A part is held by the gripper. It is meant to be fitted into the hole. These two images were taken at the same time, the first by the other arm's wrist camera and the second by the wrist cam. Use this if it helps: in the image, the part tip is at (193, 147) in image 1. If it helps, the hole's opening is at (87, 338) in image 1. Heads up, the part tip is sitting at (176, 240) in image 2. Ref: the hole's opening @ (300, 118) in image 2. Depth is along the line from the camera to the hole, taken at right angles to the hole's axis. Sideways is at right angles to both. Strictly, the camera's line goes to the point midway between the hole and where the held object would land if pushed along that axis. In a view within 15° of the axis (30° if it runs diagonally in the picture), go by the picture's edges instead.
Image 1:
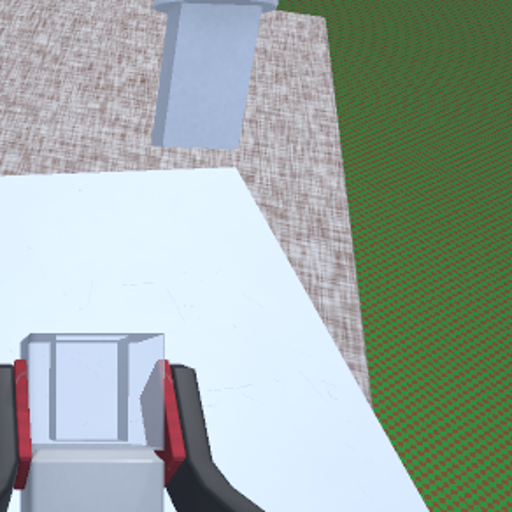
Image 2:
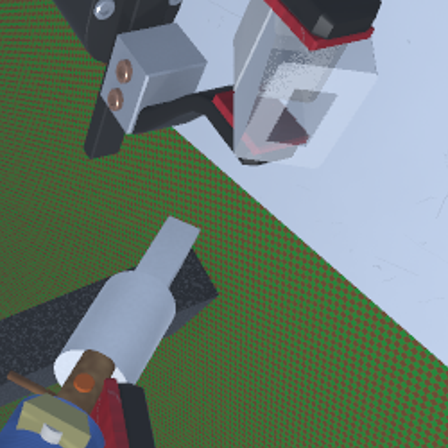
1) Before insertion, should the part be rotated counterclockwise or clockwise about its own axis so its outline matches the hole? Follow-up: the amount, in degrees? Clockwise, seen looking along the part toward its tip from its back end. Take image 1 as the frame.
0.0°
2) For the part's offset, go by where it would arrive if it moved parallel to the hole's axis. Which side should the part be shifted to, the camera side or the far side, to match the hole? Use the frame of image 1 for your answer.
The far side, 15 mm.
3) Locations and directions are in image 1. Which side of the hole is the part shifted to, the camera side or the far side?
The camera side, 15 mm.
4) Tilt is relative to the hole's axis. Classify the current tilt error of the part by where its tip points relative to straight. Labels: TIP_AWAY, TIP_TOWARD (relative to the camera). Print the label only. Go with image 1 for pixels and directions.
TIP_AWAY
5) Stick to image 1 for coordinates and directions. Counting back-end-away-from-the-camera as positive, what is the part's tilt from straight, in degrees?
-19.9 degrees
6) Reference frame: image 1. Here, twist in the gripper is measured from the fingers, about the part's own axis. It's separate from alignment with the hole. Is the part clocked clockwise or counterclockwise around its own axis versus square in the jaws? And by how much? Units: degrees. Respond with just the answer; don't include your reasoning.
1.0° counterclockwise
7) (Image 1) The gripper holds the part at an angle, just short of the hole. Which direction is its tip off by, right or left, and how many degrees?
Left, 7.0 degrees
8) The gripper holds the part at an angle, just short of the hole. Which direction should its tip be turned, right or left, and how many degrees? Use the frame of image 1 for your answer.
Right, 7.0 degrees
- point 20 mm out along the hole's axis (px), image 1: (88, 215)
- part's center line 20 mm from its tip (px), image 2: (130, 315)
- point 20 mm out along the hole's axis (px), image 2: (306, 195)
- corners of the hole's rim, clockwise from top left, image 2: (295, 88), (338, 94), (306, 146), (266, 141)
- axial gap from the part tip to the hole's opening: 24 mm
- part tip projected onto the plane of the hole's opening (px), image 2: (180, 151)
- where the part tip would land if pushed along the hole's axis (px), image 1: (192, 325)
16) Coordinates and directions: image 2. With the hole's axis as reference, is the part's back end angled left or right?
left
